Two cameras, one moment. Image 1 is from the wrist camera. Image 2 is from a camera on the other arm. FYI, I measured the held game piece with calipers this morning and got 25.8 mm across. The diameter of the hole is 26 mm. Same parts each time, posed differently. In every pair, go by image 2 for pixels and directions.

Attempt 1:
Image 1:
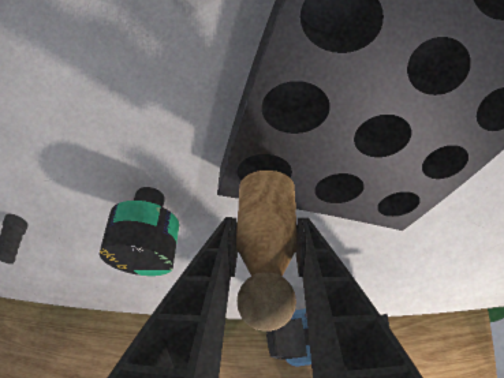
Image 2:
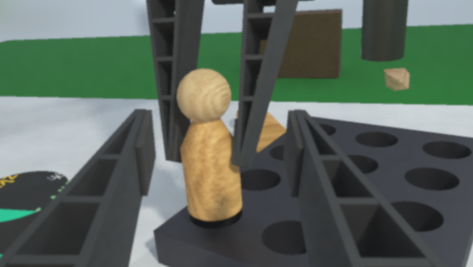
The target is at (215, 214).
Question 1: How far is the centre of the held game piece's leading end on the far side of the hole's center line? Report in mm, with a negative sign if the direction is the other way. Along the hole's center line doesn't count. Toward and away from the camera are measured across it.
-3
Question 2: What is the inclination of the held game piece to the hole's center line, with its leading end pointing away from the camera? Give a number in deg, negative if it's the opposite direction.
0
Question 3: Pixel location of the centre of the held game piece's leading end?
(215, 206)

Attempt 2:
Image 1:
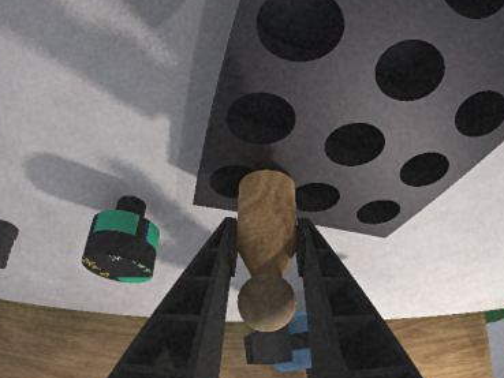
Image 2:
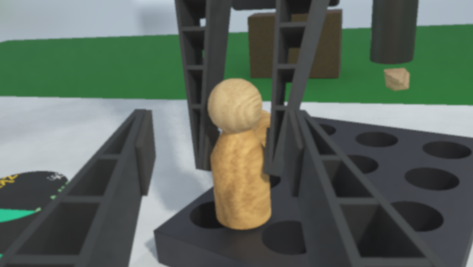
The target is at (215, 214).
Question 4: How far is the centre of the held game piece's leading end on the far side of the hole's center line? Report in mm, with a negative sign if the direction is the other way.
-5
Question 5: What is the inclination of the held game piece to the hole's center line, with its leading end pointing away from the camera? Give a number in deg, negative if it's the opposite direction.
2
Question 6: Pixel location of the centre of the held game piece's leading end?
(243, 213)

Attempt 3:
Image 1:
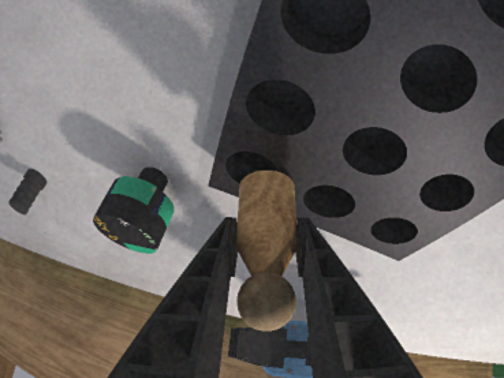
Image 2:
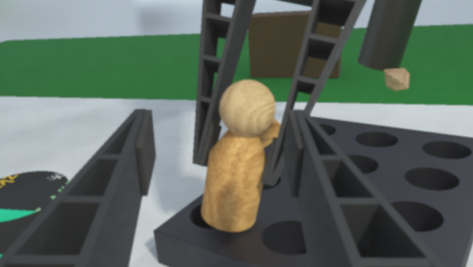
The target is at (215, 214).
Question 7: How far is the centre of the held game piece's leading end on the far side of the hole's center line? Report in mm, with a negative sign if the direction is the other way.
-8
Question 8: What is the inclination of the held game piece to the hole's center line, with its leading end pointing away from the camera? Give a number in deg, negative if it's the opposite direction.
6
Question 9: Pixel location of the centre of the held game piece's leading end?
(228, 214)
